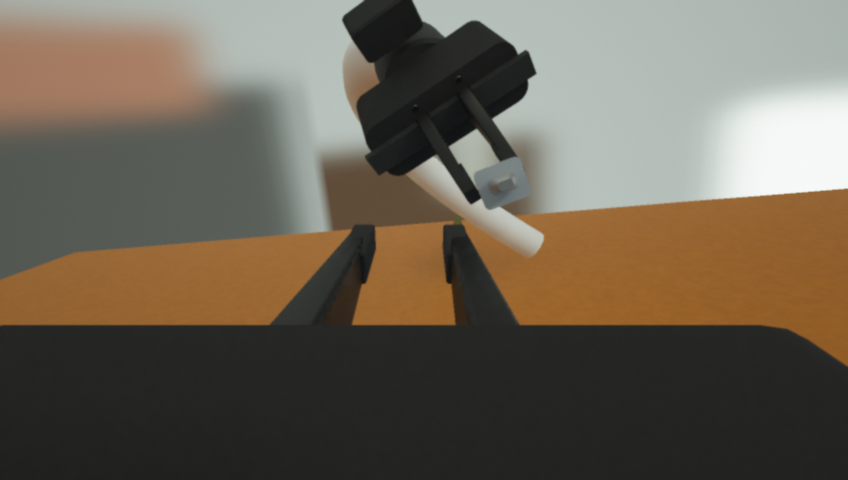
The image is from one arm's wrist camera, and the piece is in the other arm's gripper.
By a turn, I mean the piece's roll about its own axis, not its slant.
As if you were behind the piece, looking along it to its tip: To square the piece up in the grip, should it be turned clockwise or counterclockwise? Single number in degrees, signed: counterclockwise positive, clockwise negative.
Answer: -11
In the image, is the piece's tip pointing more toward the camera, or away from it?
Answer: Toward
